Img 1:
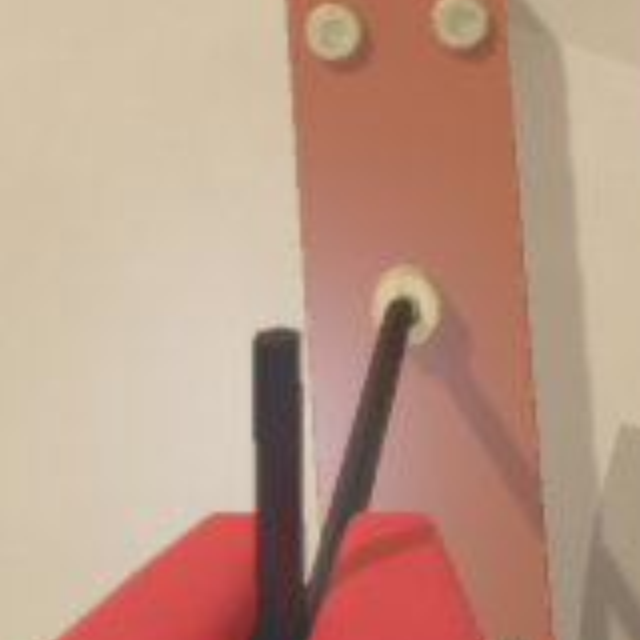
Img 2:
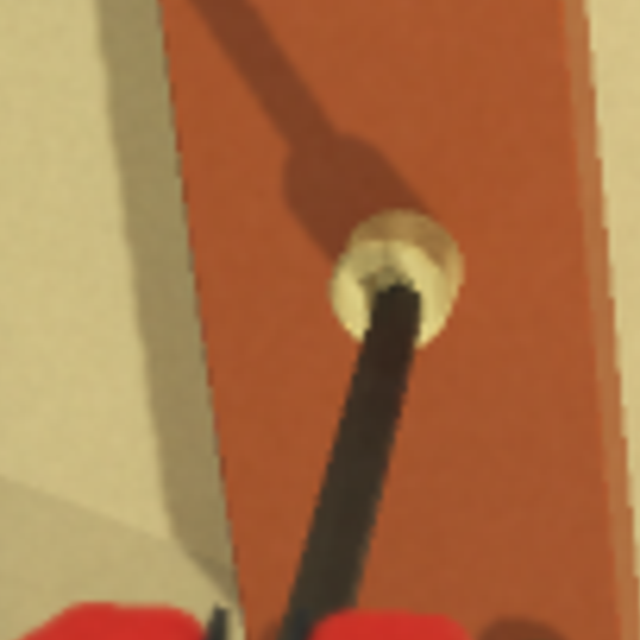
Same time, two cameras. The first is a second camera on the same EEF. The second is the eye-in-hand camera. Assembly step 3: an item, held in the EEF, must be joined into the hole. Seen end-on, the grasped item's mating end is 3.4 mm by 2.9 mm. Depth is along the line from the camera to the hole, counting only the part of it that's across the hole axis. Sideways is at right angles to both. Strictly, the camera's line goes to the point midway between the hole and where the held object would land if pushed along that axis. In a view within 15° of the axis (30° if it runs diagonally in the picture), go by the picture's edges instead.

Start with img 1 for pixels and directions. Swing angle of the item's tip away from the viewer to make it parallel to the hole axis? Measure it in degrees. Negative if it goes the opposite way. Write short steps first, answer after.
Tip at [399, 309]
30 mm back along its center line: [369, 429]
If it were straight, that would be at [400, 401]
The difference has a component of 27.2 px away from the viewer
At about 11.11 px/mm, that's 27.2 / 11.11 = 2.4 mm
Its rear end leans asin(2.4 / 30) = 5° that way, so its tip points toward the viewer
=> +5
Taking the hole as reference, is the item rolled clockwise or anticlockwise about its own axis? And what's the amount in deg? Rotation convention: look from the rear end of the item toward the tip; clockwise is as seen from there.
Unclear from this view: probably between 20° clockwise and 10° anticlockwise. I'd look again from closer, or from another side.
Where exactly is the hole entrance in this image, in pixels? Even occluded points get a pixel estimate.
[406, 311]
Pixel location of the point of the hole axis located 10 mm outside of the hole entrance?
[407, 338]
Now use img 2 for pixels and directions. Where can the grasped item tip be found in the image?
[399, 306]
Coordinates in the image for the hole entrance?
[388, 298]
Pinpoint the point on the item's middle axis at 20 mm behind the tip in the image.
[367, 430]
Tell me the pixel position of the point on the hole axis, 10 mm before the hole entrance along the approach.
[356, 368]
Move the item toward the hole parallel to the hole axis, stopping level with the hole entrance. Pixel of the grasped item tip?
[400, 303]
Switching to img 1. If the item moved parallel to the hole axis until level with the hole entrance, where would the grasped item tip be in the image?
[399, 309]
